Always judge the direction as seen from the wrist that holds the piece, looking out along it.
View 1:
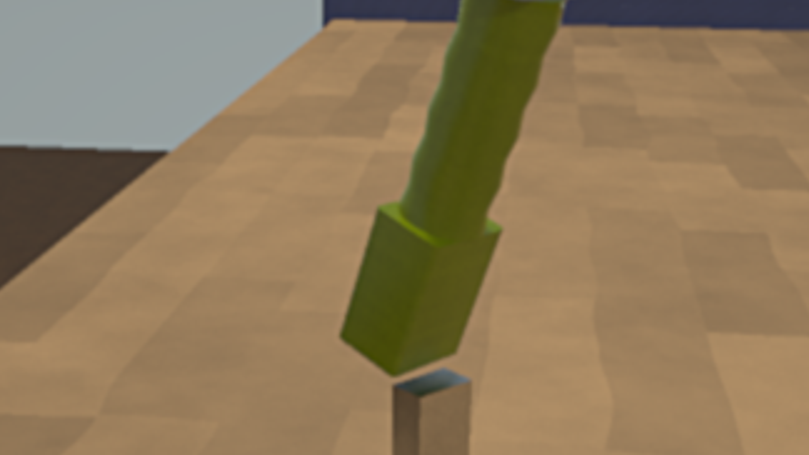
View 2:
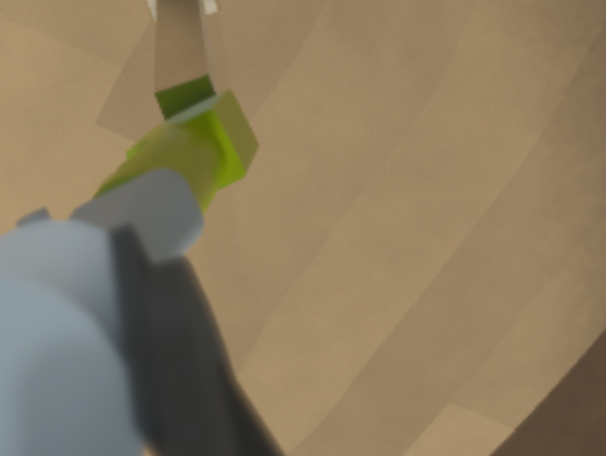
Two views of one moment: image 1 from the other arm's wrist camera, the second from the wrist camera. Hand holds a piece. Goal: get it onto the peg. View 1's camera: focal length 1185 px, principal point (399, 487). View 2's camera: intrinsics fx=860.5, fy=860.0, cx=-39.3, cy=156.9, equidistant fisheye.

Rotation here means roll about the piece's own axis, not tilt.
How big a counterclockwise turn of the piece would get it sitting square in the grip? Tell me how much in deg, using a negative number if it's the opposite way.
-6

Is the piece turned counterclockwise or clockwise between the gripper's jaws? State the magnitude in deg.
Counterclockwise, 6°

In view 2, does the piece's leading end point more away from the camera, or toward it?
Away

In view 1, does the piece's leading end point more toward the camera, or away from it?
Away
